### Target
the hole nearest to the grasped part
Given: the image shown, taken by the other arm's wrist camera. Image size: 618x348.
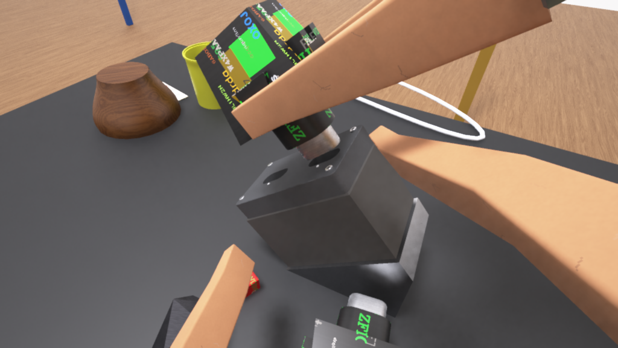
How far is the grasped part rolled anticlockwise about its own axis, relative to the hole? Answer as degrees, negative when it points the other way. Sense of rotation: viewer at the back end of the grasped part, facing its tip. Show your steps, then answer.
Across its tip, its midline runs from [307, 157] to [339, 142]
Matched to the hole, that would run from [308, 155] to [338, 143]
So it's rolled about 9° anticlockwise
=> +9

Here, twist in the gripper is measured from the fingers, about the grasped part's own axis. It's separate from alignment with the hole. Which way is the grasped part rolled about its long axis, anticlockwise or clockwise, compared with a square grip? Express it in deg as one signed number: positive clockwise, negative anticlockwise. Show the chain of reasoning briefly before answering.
Across its tip, its midline runs from [307, 157] to [339, 142]
Square in the fingers, that would run from [308, 155] to [338, 144]
So it's rolled about 10° anticlockwise
=> -10

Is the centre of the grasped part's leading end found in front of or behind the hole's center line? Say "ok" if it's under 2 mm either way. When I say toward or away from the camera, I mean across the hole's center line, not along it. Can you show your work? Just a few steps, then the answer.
Tip at [322, 150], hole at [323, 157]
Gap along the axis ≈ 8.8 mm
Pushed straight in, it lands at [331, 162]
Its miss has a component of 8.2 px toward the viewer
Scale that way ≈ 0.56 px/mm
Offset = 8.2 / 0.56 = 14.6 mm
=> in front

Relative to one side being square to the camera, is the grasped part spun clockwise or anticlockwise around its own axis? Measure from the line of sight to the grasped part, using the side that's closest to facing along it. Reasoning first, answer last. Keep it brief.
Across its tip, its midline runs from [307, 157] to [339, 142]
Square to the camera, that would run from [306, 162] to [339, 138]
So it's rolled about 31° clockwise
=> clockwise
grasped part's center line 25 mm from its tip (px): [296, 113]
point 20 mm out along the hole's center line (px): [304, 131]
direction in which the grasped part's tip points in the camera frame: [0.57, 0.75, 0.33]
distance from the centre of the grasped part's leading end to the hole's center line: 14.8 mm
